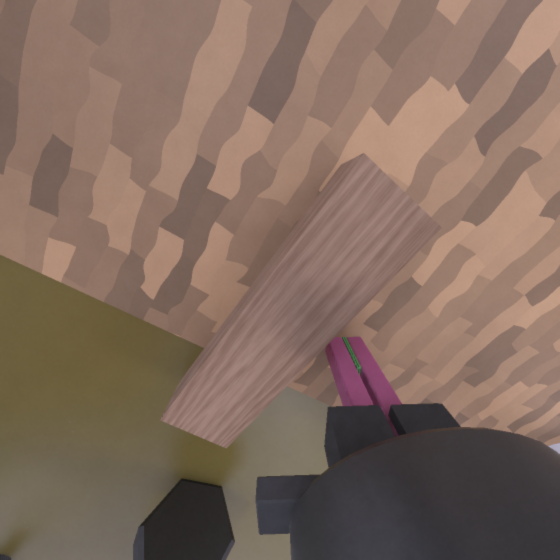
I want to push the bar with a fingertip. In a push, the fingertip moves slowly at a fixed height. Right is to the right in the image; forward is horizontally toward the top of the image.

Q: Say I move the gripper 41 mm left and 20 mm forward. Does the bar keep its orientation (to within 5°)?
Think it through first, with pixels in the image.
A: The push goes from [342, 344] to [275, 316].
In the image, it goes mostly left.
The center of mass is at [276, 324]. Projected to the push's height, it's at [276, 316].
The push's line passes through the center of mass.
Pushing left, through the center of mass, slides it with almost no turn.
Answer: Yes.

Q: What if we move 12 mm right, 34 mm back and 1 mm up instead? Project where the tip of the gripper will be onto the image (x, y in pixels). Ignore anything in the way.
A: [355, 387]
